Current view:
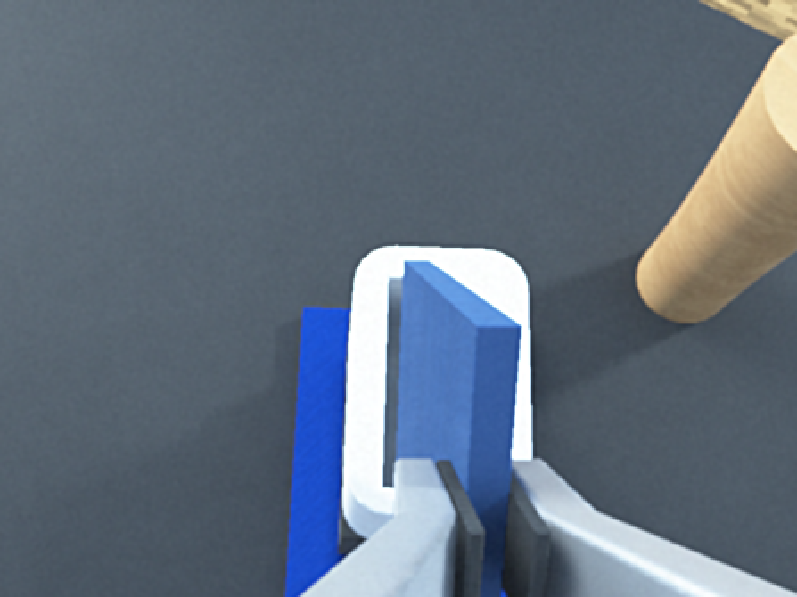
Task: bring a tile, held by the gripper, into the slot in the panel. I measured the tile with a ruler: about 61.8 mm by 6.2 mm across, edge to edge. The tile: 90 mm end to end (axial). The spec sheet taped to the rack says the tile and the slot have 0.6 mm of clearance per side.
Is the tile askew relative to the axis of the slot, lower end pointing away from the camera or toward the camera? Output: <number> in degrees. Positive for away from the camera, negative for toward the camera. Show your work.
Lower end at (411, 383)
50 mm back along its center line: (441, 447)
If it were straight, that would be at (439, 297)
The difference has a component of 127.4 px toward the camera
At about 4.86 px/mm, that's 127.4 / 4.86 = 26.2 mm
Its top leans asin(26.2 / 50) = 32° that way, so its lower end points away from the camera
=> 32
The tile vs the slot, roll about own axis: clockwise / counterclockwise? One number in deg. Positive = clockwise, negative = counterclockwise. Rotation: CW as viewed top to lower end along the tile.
-3
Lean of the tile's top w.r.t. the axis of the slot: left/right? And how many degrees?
Right, 10 degrees
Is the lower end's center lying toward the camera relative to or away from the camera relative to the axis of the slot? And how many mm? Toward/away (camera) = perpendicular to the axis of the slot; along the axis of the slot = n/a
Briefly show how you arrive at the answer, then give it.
Lower end at (411, 383), slot at (397, 378)
Gap along the axis ≈ 20.1 mm
Pushed straight in, it lands at (403, 407)
Its miss has a component of 26.0 px toward the camera
Scale that way ≈ 3.39 px/mm
Offset = 26.0 / 3.39 = 7.7 mm
=> Toward, 7.7 mm
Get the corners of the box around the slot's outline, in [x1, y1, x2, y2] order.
[381, 276, 413, 489]
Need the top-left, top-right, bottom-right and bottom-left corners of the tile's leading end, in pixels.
(402, 259), (428, 259), (418, 496), (394, 496)
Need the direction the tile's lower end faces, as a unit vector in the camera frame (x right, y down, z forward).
[0.00, -0.30, 0.95]
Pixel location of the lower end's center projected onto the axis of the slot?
(405, 352)
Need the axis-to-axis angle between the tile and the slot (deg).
34 degrees
